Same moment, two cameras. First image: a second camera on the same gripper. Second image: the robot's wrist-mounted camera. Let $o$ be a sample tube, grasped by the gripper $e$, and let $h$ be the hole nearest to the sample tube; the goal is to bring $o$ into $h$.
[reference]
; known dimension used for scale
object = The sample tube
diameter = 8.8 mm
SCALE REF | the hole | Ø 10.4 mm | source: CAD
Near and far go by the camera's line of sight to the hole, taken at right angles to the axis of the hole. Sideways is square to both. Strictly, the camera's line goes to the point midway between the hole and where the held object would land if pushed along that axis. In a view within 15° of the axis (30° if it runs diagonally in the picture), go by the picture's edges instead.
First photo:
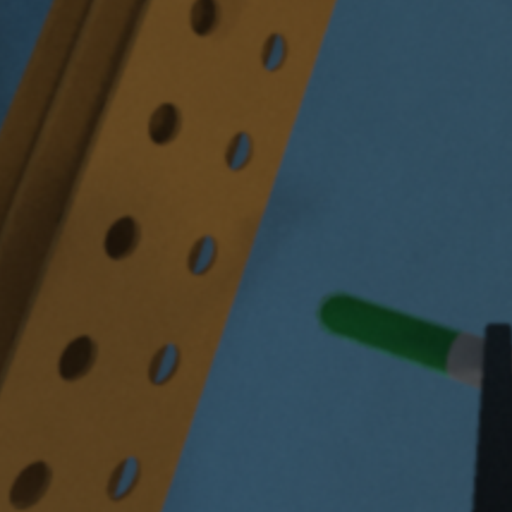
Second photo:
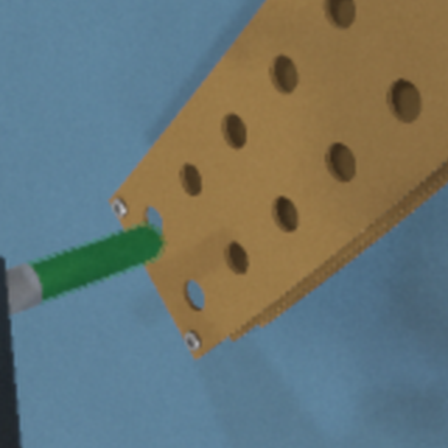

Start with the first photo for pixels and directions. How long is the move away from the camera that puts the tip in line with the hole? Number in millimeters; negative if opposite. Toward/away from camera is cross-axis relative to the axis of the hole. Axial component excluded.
1
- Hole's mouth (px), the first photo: [123, 238]
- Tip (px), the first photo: [321, 307]
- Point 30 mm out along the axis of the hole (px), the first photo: [219, 271]
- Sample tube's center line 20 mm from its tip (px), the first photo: [402, 335]
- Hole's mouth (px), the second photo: [340, 162]
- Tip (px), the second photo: [161, 237]
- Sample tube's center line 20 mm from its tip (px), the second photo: [84, 265]
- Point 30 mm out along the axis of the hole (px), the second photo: [255, 197]
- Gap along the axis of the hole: 59 mm
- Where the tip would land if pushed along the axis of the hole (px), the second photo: [342, 164]
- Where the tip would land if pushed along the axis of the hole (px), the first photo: [120, 238]
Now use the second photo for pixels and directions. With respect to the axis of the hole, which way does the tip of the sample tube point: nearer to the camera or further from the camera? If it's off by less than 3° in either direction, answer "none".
none
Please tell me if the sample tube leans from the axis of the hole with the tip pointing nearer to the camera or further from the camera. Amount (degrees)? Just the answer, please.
0°
